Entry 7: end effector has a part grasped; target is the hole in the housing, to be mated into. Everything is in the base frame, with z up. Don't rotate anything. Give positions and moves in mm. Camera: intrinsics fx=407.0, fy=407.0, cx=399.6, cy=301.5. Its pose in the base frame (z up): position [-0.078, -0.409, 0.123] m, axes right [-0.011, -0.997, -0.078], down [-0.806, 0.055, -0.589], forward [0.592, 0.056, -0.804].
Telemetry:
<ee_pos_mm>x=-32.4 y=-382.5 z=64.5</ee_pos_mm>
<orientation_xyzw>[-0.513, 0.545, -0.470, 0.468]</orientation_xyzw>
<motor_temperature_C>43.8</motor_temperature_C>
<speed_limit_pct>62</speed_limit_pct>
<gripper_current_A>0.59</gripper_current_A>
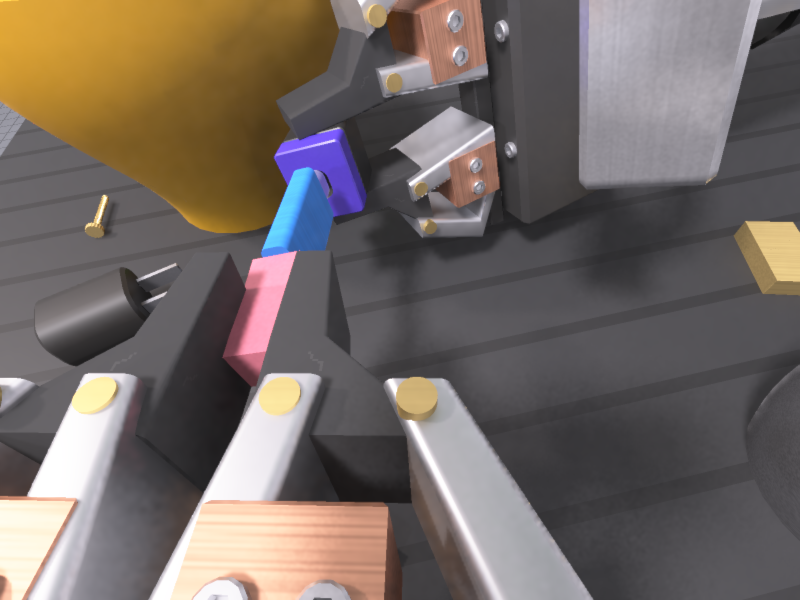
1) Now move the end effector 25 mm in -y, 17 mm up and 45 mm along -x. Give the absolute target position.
x=-77.4 y=-407.5 z=81.5
